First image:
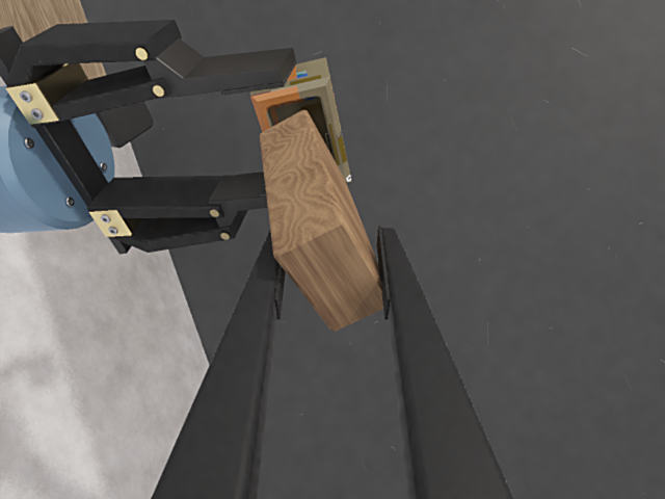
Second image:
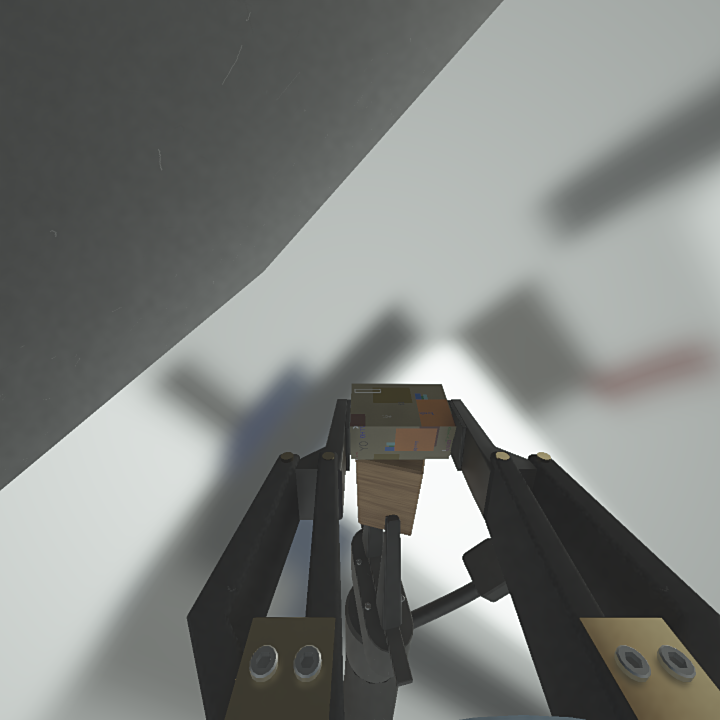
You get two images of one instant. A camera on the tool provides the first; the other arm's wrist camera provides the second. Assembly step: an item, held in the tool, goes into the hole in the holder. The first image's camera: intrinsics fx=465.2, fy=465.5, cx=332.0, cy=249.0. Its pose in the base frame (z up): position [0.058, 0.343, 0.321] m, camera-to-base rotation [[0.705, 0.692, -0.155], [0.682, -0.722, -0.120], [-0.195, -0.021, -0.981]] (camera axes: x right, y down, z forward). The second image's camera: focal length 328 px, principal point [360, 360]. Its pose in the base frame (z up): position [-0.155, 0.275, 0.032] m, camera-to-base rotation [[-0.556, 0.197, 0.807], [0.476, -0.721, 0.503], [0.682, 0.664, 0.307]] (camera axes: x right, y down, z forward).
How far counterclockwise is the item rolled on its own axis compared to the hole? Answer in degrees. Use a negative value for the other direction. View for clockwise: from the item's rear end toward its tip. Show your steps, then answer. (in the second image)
Across its tip, its midline runs from [361, 443] to [423, 456]
Matched to the hole, that would run from [360, 450] to [423, 449]
So it's rolled about 14° counterclockwise
So: 14
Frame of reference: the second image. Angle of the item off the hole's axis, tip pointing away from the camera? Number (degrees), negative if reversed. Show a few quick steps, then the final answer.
Tip at [391, 449]
50 mm back along its center line: [388, 495]
If it were straight, that would be at [387, 502]
The difference has a component of 7.3 px away from the camera
At about 1.38 px/mm, that's 7.3 / 1.38 = 5.3 mm
Its rear end leans asin(5.3 / 50) = 6° that way, so its tip points toward the camera
So: -6
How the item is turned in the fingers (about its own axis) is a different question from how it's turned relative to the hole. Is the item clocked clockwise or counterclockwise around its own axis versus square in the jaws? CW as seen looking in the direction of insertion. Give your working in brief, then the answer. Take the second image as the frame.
Across its tip, its midline runs from [361, 443] to [423, 456]
Square in the fingers, that would run from [360, 455] to [421, 444]
So it's rolled about 26° counterclockwise
So: Counterclockwise
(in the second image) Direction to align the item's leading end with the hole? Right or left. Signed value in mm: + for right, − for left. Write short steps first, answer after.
Tip at [391, 449], hole at [396, 438]
Gap along the axis ≈ 7.8 mm
Pushed straight in, it lands at [392, 440]
Its miss has a component of 3.7 px left
Scale that way ≈ 1.84 px/mm
Offset = 3.7 / 1.84 = 2.0 mm
So: 2.0
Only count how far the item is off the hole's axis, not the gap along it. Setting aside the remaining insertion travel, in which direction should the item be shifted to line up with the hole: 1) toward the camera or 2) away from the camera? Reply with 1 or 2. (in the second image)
2
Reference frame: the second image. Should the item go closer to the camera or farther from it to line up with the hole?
Farther
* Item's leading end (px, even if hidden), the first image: [303, 158]
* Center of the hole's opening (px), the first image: [304, 144]
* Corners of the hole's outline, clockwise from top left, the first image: [266, 108], [319, 95], [338, 176], [290, 187]
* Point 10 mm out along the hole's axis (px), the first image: [305, 155]
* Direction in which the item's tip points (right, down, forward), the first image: [-0.17, -0.60, 0.78]
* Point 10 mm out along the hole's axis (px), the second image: [395, 451]
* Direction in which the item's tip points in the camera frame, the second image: [-0.02, -0.77, -0.64]
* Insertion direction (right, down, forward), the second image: [0.00, -0.83, -0.56]
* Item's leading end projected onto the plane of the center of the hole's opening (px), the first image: [303, 149]
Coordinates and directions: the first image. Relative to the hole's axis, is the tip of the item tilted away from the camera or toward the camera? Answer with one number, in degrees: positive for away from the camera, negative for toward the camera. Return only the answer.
2
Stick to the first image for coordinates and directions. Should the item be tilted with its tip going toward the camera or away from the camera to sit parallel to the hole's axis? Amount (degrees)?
Toward, 2°
